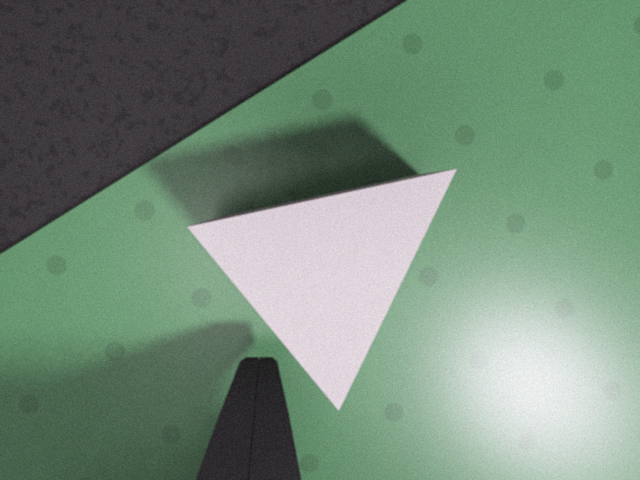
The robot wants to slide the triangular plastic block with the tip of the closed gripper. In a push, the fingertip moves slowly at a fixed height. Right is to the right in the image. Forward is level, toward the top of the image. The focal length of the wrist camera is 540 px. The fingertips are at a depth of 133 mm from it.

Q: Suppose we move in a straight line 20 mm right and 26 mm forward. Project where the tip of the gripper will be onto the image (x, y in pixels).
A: (341, 255)

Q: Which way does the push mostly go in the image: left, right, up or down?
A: up

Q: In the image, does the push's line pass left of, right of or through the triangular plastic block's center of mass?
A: Right of it

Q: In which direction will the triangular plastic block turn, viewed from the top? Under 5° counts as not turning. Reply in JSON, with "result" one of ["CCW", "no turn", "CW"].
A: {"result": "CCW"}
